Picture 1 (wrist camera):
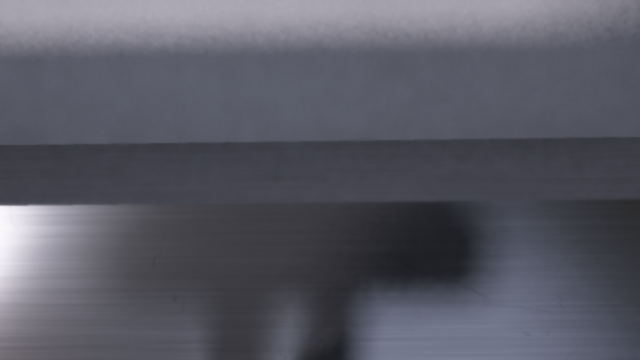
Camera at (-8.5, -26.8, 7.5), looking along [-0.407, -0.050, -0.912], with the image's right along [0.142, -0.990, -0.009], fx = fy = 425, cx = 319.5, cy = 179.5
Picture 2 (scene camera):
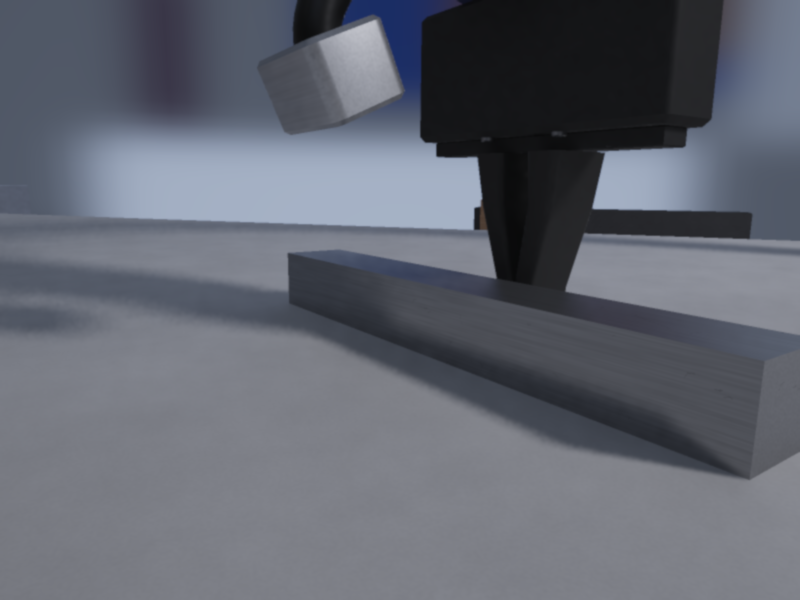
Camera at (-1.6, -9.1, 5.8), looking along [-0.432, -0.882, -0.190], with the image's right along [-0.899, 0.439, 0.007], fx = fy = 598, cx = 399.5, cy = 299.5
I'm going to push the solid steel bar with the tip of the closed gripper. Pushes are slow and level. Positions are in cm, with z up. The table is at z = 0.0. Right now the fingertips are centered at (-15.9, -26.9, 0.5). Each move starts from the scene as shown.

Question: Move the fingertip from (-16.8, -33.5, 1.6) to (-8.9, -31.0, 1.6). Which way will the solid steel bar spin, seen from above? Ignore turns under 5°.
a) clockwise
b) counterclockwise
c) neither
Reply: b

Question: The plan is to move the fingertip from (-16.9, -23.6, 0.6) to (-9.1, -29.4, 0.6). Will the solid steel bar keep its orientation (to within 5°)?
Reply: Yes.

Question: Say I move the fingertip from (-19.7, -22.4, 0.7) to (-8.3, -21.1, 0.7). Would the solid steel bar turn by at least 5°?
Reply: Yes.

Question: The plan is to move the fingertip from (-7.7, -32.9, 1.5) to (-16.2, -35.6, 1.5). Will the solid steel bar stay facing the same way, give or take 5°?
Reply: No

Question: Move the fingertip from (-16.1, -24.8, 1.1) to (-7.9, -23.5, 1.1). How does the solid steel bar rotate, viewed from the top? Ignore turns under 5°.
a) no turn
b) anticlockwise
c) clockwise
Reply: c

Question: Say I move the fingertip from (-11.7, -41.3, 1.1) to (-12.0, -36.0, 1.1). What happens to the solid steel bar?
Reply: It slides along with almost no turn.

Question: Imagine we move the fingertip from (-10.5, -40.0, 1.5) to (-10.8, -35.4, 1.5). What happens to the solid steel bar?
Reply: It slides along with almost no turn.
